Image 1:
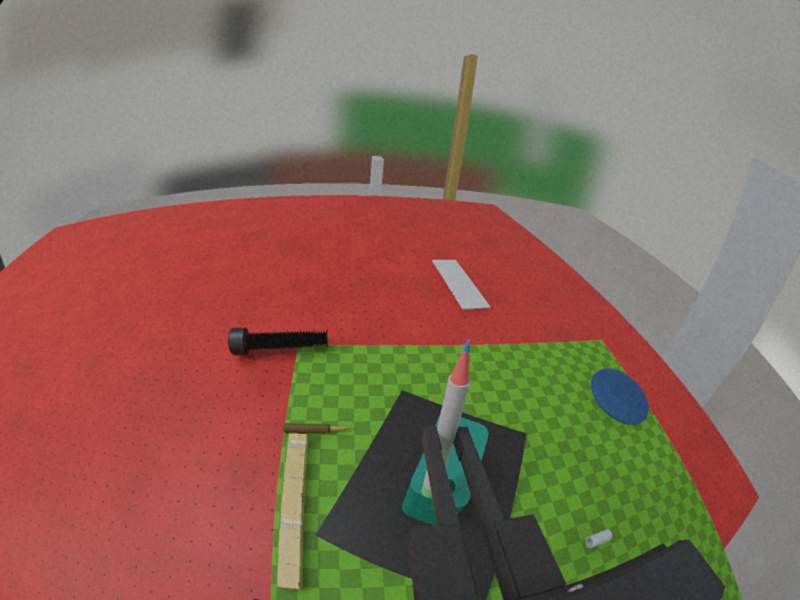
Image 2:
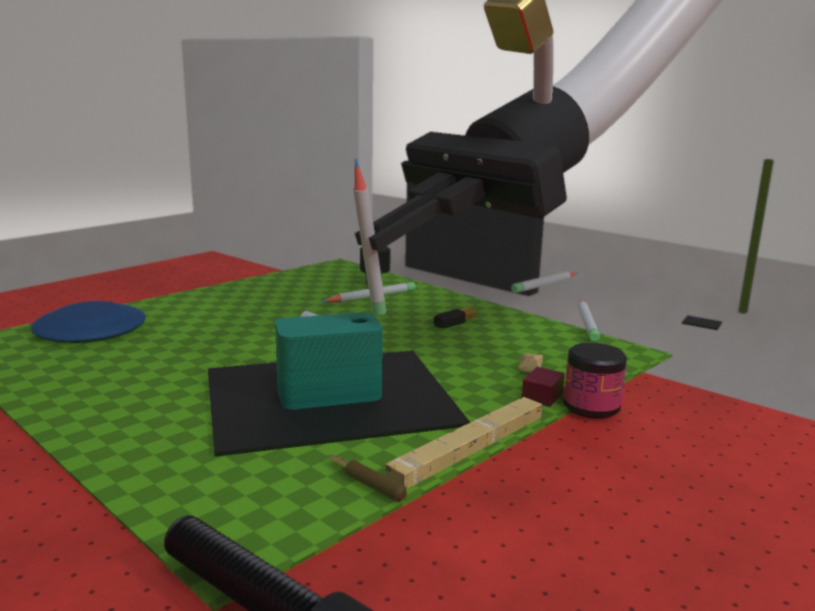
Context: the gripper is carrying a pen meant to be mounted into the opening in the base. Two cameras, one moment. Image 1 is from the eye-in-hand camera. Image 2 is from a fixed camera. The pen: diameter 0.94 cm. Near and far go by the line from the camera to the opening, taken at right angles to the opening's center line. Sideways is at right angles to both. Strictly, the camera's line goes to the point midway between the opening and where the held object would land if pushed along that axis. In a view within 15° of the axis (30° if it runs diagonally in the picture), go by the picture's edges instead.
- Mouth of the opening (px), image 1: (447, 485)
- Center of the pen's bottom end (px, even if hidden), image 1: (429, 492)
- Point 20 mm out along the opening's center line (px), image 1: (455, 473)
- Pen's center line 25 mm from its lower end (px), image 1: (435, 469)
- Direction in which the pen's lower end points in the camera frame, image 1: [-0.09, 0.91, 0.41]
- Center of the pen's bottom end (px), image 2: (379, 313)
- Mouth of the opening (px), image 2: (359, 320)
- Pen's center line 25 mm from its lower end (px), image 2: (374, 280)
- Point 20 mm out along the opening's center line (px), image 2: (359, 292)
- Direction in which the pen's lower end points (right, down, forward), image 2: [0.12, 0.90, 0.43]
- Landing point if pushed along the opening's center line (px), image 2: (379, 323)
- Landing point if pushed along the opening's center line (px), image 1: (427, 496)
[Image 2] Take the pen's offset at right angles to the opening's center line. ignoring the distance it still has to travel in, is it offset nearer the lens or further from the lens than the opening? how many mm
nearer the lens, 6.8 mm
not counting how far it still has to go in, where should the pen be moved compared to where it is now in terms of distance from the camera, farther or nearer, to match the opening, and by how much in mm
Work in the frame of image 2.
farther, 6.8 mm
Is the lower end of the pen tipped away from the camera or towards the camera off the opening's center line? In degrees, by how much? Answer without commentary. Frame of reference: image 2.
7 degrees away
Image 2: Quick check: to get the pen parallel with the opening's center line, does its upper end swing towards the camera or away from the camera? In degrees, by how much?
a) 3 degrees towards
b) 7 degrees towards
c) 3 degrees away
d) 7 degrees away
d
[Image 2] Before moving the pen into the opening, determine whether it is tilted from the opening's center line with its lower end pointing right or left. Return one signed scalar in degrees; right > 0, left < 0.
9
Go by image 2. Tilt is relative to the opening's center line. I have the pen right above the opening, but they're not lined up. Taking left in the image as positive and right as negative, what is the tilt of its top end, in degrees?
9°
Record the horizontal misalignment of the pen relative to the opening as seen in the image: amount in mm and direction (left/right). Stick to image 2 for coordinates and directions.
14.2 mm right
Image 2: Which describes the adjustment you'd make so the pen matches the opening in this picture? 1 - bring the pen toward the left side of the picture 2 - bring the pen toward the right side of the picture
1
